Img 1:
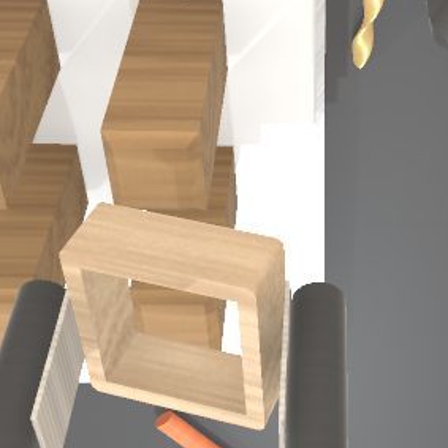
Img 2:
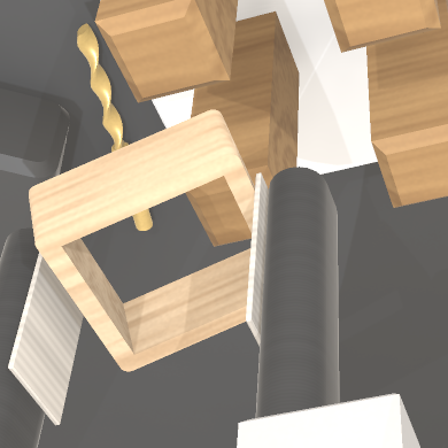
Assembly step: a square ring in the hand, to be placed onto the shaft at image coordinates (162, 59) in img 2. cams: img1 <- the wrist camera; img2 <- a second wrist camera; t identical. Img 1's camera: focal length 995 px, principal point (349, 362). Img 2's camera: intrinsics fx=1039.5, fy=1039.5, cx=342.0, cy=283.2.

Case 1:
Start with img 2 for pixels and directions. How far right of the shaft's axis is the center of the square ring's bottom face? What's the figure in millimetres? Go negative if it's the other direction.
+4

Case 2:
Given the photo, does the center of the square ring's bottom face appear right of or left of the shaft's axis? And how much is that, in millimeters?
right, 4 mm

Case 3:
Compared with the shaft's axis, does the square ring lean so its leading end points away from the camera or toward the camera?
away

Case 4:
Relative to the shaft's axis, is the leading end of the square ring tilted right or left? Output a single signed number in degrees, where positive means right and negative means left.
-14

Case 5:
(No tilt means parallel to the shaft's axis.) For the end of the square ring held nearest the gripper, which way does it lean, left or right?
right

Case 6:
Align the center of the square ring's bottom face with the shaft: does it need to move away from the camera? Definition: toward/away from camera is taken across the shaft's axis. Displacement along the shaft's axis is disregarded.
no

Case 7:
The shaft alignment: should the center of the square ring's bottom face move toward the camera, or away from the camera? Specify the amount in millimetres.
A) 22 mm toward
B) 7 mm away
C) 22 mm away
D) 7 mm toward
A
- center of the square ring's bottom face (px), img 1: (197, 293)
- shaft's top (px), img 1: (175, 328)
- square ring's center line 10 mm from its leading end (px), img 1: (173, 333)
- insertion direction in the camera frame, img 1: [-0.01, -0.71, 0.70]
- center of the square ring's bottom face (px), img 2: (162, 220)
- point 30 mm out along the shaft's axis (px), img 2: (139, 187)
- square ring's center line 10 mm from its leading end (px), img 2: (173, 258)
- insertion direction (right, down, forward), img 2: [-0.01, -0.73, 0.68]
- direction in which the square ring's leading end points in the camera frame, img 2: [-0.29, -0.63, 0.72]
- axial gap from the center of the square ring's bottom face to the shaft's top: 13 mm
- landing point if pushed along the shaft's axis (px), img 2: (170, 167)
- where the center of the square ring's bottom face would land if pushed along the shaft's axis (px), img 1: (204, 243)
